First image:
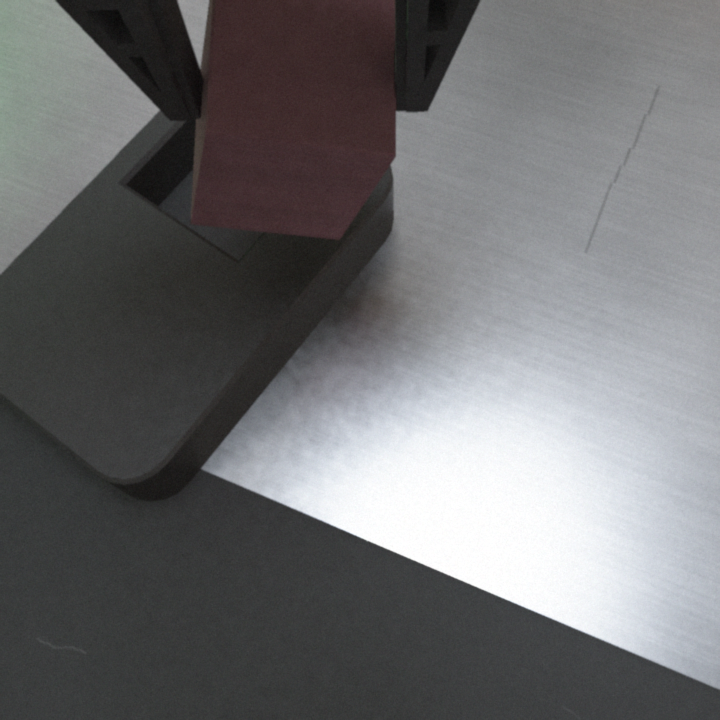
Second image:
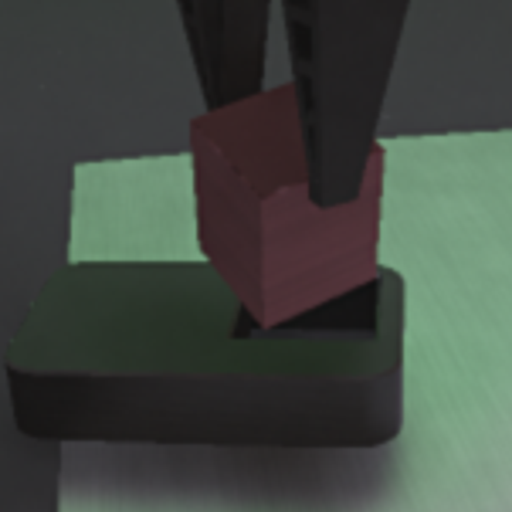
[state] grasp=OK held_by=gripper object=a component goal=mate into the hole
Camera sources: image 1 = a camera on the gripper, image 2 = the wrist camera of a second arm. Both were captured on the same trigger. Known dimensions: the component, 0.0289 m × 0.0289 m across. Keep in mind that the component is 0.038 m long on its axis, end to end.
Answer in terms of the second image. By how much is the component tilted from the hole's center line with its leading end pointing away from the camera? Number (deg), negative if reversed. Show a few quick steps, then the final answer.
If it were straight, the component would be seen about 64° from end-on
It's seen about 45° from end-on
Its rear end leans 64 - 45 = 19° toward the camera, so its leading end points away from the camera
=> 19

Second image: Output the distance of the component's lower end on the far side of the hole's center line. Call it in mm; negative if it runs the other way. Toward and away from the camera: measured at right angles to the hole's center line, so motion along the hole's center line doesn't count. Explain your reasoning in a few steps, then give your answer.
The second image: leading end at [286, 263], hole at [308, 303]
The first image: leading end at [268, 163], hole at [227, 166]
Let g be the gap along the axis, d the offset away from the second image's camera, and s the offset to the right in the second image
s ≈ -4.9 mm
In the second image it looks 9.0 mm out along the axis: 0.88 g + 0.47 d = 9.0
In the first image it looks 7.8 mm across the axis (right is positive): -0.64 d + 0.76 s = 7.8
Solving: g = 19.8 mm, d = -18.0 mm
=> -18.0

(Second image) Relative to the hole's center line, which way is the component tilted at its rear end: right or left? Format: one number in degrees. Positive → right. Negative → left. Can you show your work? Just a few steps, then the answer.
Leading end at [286, 263]
30 mm back along its center line: [286, 161]
If it were straight, that would be at [281, 137]
The difference has a component of 4.0 px right
At about 4.77 px/mm, that's 4.0 / 4.77 = 0.8 mm
Its rear end leans asin(0.8 / 30) = 2° that way, so its leading end points left
=> 2

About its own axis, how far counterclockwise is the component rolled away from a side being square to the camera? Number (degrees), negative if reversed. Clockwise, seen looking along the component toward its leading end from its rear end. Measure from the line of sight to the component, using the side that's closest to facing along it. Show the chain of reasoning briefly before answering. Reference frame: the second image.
Across its leading end, its midline runs from [231, 288] to [338, 240]
Square to the camera, that would run from [223, 264] to [348, 263]
So it's rolled about 32° counterclockwise
=> 32

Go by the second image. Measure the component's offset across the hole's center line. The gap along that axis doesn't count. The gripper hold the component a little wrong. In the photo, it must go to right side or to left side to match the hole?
Right side

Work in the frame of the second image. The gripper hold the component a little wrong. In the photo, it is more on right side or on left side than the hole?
Left side
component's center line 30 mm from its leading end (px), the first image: [296, 83]
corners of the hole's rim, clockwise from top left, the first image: [219, 82], [331, 150], [237, 258], [124, 182]
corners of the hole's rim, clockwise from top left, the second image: [248, 272], [378, 273], [375, 338], [230, 336]
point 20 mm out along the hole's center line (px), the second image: [306, 229]
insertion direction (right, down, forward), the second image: [0.00, 0.88, 0.47]
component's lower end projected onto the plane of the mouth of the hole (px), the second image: [289, 340]
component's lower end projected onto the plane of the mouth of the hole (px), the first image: [282, 215]

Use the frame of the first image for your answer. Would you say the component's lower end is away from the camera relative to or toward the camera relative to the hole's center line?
toward

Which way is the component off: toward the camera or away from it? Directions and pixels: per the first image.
Toward the camera, 16.5 mm.
